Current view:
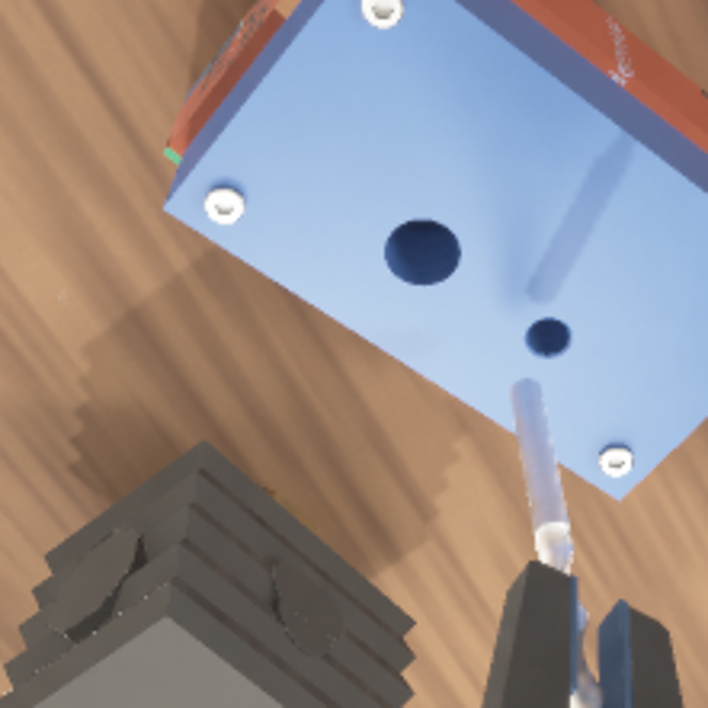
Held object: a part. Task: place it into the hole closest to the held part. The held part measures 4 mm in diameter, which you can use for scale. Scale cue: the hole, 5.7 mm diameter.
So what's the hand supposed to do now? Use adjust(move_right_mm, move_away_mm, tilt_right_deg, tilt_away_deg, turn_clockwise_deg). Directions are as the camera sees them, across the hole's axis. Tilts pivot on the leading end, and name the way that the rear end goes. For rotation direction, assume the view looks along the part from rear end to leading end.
adjust(3.5, -0.5, -4, -5, 0)
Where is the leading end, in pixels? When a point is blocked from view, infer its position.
(525, 389)
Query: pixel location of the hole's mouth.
(548, 338)
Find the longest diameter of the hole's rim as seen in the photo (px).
43 px
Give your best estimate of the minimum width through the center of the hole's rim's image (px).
36 px
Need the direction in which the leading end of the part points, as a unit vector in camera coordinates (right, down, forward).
[-0.14, -0.58, 0.80]
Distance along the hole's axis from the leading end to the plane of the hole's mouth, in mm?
10.5 mm
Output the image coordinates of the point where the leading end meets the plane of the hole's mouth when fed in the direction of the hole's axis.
(522, 343)
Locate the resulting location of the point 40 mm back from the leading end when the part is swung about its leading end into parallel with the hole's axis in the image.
(540, 612)
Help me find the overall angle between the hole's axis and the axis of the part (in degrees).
6.7 deg
